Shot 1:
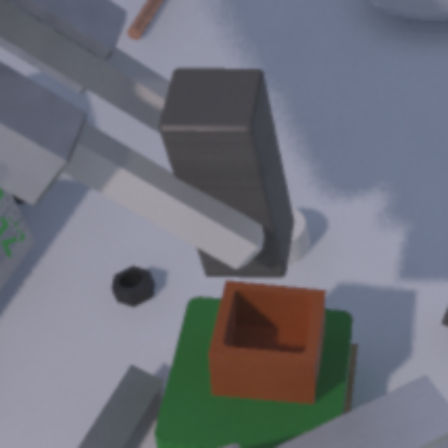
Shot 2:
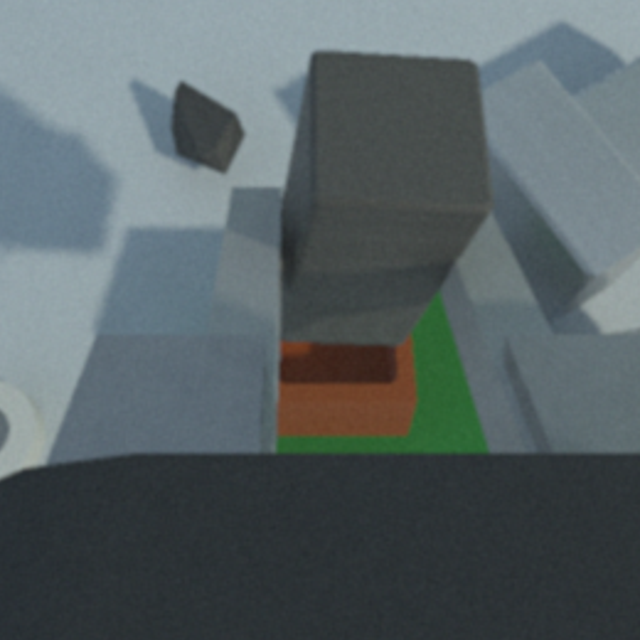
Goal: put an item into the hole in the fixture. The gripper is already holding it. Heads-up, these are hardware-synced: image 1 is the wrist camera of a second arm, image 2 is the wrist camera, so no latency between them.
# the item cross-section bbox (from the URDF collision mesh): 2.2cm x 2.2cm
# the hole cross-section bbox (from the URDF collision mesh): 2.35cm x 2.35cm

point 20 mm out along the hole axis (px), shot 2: [339, 279]

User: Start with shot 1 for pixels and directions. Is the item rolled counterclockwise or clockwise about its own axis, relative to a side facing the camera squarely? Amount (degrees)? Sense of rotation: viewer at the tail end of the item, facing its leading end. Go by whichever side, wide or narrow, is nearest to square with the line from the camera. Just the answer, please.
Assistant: clockwise, 18°
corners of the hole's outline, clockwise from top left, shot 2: [277, 275], [390, 275], [398, 384], [276, 384]
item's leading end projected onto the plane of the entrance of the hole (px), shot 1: [253, 317]

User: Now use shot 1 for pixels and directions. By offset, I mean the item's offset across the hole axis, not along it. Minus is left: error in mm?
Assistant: -4.6 mm
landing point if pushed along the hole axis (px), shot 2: [333, 349]
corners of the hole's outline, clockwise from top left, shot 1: [234, 288], [313, 296], [304, 353], [222, 346]

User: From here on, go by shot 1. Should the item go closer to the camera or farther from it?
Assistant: Closer

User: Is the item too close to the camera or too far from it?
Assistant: Too far

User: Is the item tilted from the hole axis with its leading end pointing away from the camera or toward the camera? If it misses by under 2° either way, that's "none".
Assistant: away

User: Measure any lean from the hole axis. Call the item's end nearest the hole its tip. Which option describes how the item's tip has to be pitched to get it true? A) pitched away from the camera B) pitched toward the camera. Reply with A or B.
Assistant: B
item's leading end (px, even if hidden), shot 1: [251, 249]
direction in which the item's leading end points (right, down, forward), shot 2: [-0.10, 0.51, 0.86]
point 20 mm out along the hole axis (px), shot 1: [268, 271]
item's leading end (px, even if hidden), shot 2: [338, 282]
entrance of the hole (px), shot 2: [335, 327]

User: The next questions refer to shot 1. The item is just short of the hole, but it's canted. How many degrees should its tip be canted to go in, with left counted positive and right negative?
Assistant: +9°

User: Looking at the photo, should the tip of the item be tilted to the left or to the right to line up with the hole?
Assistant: To the left.
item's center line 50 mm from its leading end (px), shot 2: [393, 140]
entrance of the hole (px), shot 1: [269, 320]
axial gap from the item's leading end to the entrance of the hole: 0.0275 m

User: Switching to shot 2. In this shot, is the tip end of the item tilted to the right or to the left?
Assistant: It's tilted to the left.

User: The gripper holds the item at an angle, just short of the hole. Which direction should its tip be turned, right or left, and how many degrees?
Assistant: Right, 6 degrees
